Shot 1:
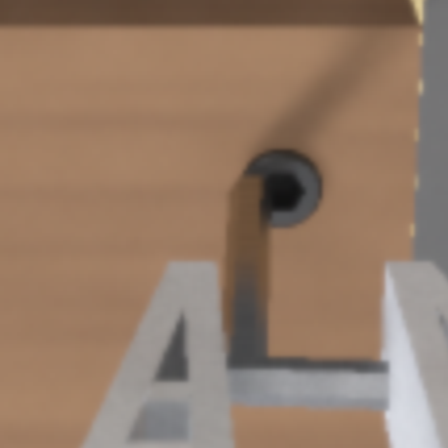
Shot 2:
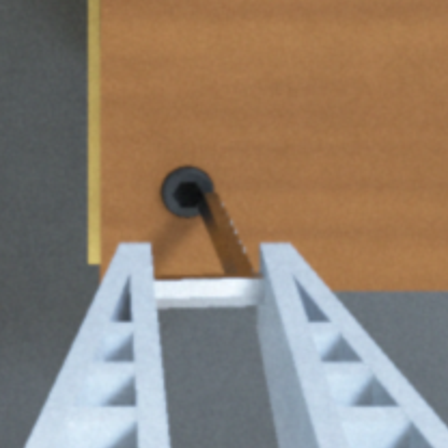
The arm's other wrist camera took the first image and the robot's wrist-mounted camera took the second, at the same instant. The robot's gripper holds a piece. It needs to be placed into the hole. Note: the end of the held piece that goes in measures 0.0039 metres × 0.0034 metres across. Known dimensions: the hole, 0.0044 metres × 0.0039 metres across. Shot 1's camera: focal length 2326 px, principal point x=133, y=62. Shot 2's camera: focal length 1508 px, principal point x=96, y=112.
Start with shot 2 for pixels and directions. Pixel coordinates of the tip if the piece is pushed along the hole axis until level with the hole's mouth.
x=208, y=199

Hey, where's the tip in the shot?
x=209, y=203

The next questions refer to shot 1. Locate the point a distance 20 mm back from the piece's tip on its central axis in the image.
x=245, y=299

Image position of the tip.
x=250, y=190

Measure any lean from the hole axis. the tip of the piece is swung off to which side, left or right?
right

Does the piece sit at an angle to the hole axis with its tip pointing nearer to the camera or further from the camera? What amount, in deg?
4 degrees nearer

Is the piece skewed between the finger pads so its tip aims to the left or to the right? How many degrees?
4 degrees right

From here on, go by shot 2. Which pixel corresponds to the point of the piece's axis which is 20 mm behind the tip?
x=231, y=252

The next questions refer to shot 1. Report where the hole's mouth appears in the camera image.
x=281, y=192

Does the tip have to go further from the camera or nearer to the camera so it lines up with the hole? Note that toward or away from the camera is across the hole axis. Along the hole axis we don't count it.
Further

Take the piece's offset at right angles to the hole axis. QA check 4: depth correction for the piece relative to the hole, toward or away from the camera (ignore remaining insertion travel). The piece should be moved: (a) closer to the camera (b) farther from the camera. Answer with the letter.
b

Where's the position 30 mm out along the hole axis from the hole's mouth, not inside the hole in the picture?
x=304, y=336

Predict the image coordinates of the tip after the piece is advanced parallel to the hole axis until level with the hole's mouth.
x=249, y=184

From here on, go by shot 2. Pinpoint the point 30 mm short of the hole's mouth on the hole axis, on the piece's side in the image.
x=201, y=288

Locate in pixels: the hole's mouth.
x=188, y=194
